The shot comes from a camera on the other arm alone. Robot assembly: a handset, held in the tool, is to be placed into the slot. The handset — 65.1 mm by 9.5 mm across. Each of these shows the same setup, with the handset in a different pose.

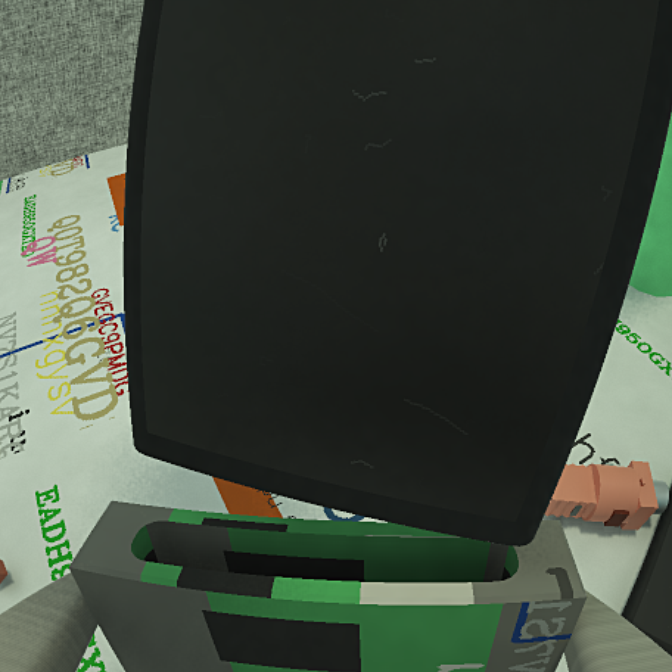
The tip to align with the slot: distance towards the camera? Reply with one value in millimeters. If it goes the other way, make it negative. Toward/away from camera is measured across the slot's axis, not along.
1.6
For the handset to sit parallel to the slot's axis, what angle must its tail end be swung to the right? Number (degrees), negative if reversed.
-8
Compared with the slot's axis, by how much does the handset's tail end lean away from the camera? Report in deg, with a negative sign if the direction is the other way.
-2
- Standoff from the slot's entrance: 13.1 mm

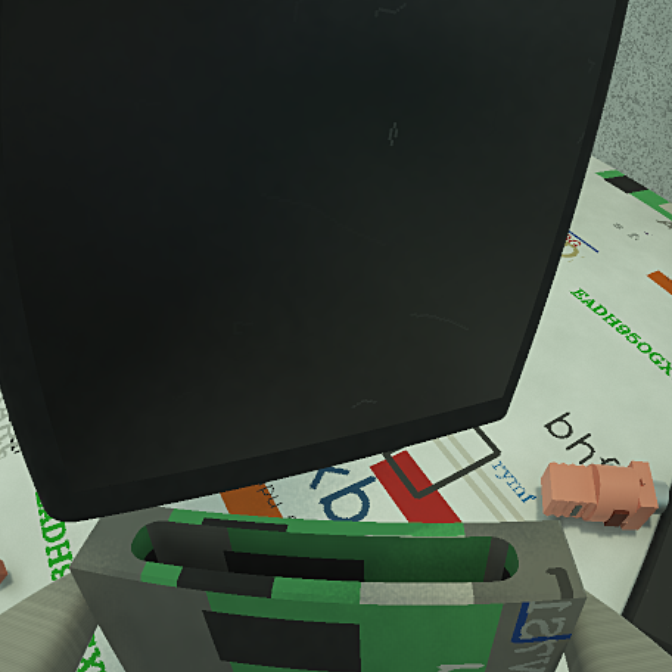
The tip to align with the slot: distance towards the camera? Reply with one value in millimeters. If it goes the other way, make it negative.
-6.2
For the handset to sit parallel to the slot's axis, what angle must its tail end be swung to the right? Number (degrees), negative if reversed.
-7
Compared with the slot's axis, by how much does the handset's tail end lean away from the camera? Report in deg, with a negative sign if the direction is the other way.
-10
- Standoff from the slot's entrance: 26.2 mm

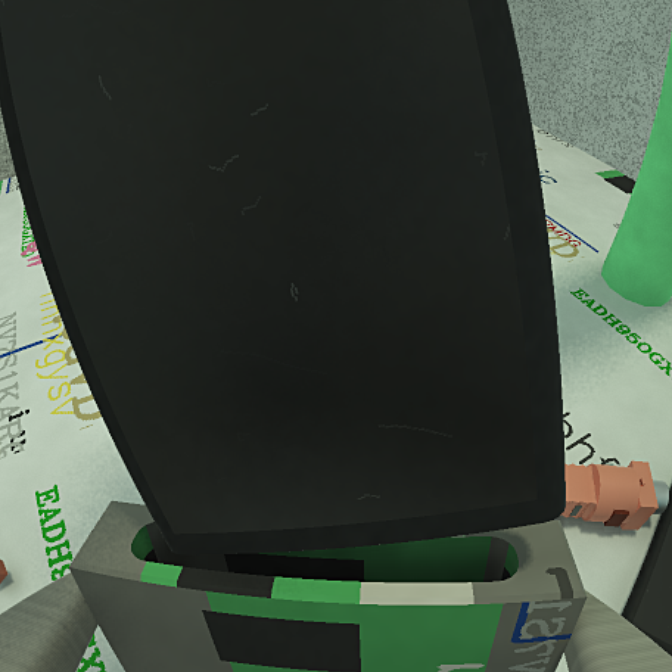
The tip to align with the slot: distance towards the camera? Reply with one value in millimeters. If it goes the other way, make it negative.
-1.1
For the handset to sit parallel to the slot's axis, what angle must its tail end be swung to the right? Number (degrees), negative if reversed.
12
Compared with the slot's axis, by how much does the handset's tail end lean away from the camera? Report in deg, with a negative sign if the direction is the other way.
2
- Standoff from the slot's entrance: 7.1 mm

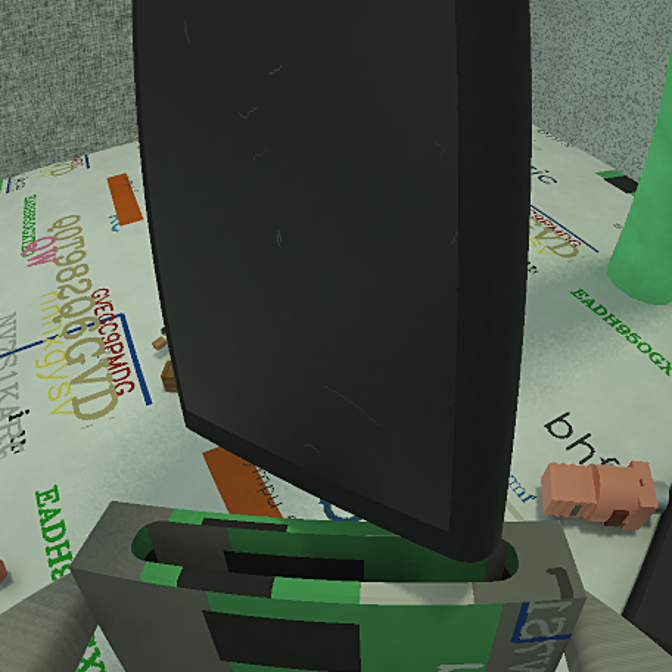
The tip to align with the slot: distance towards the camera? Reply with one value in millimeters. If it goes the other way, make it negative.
7.8
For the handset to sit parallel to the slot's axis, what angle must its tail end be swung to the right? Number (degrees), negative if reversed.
2
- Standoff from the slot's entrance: 11.6 mm

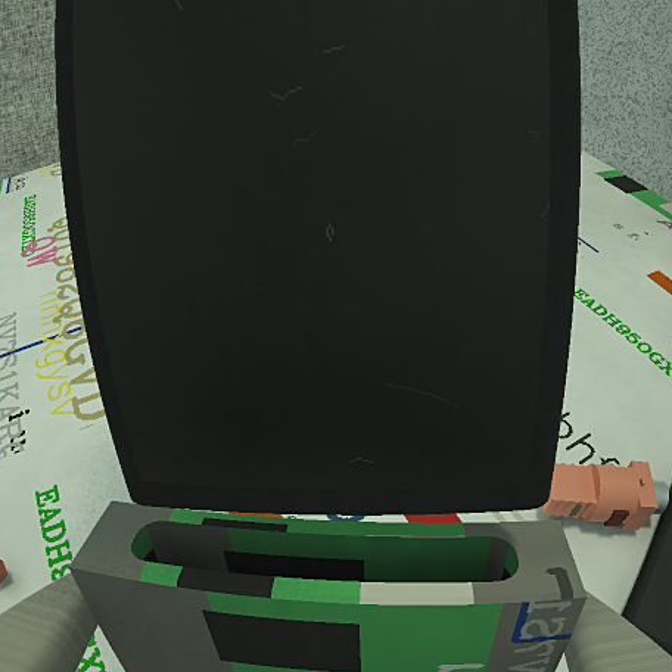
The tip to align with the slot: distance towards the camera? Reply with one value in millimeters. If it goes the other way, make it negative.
-0.5
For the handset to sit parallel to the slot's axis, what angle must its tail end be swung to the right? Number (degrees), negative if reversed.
2
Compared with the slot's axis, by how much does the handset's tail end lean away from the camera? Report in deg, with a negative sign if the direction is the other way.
3
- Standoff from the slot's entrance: 13.0 mm

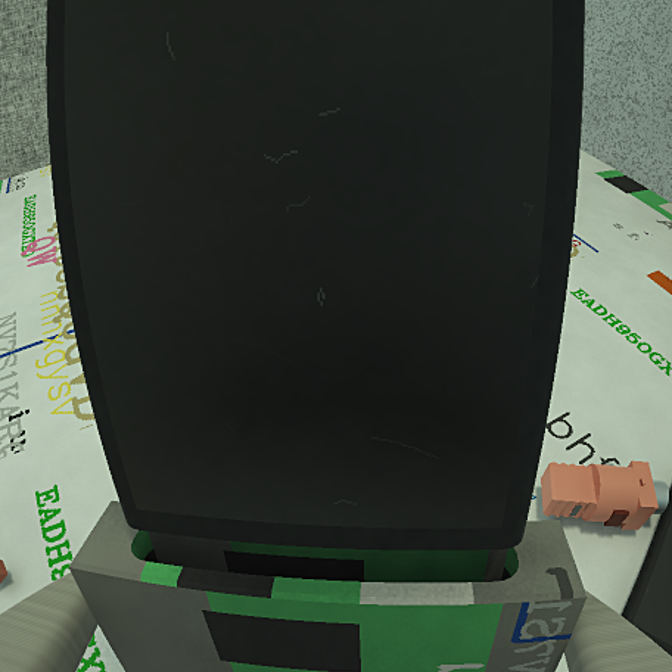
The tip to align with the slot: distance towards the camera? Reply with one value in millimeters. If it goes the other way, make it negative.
0.3
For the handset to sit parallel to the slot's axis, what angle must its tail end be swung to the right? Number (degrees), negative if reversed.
0
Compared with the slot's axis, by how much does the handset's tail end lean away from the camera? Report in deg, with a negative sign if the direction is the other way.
0
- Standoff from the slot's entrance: 6.1 mm

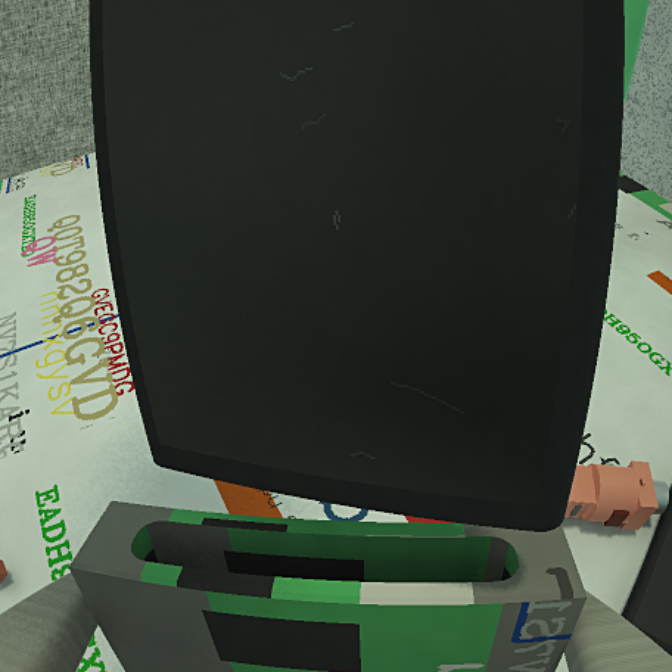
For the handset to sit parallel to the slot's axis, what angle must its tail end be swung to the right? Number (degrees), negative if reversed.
1
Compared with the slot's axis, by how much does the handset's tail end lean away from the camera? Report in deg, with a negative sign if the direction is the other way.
-1
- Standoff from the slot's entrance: 15.1 mm
